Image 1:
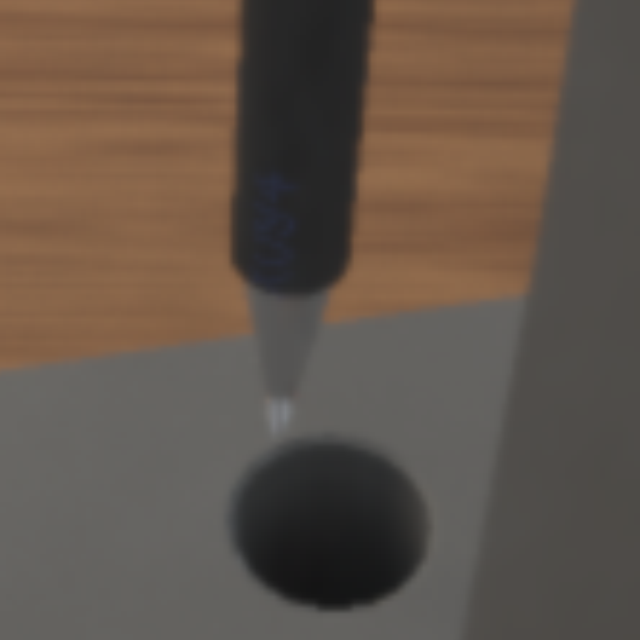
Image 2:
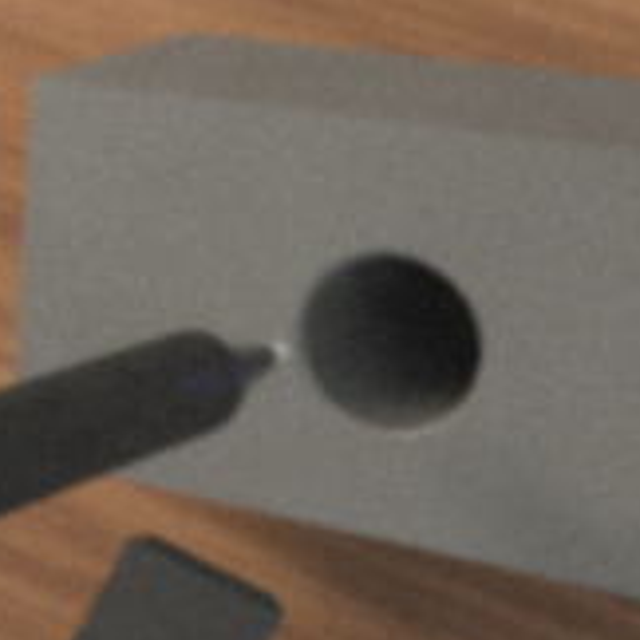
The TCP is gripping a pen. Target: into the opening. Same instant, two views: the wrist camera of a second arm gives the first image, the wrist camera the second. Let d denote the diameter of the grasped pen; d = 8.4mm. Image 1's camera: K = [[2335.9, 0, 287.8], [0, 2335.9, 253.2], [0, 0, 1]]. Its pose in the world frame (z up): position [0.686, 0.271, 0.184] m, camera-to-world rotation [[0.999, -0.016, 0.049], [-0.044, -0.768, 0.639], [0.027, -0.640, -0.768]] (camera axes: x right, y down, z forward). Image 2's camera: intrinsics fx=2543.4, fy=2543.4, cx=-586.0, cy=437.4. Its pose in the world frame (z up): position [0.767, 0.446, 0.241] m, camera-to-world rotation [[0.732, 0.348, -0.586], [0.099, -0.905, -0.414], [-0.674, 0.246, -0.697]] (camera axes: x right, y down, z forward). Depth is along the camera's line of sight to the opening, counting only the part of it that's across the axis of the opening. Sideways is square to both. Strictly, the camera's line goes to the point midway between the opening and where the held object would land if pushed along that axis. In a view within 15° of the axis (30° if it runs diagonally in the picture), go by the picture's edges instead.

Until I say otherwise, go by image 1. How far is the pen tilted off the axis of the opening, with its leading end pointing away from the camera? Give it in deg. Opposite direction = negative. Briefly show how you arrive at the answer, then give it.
If it were straight, the pen would be seen about 36° from end-on
It's seen about 41° from end-on
Its rear end leans 41 - 36 = 5° farther from the camera, so its leading end points closer to the camera
So: -5

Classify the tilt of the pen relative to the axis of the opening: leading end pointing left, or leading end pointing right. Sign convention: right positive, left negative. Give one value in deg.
-1
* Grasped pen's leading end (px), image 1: (278, 430)
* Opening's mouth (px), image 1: (332, 520)
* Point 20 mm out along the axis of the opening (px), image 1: (344, 365)
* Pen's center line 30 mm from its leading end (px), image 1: (299, 127)
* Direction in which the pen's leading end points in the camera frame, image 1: [-0.05, 0.71, 0.70]
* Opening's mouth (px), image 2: (387, 345)
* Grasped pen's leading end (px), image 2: (283, 349)
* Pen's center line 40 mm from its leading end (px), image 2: (68, 426)
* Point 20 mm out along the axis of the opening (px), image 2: (286, 399)
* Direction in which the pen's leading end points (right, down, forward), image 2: [0.64, -0.17, 0.75]
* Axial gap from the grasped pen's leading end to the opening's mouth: 11.3 mm
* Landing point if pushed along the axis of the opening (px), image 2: (340, 320)
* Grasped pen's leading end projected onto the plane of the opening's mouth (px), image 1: (274, 514)

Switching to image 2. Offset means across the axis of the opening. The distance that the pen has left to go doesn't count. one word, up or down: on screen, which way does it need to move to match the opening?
down

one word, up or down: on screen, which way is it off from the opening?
up
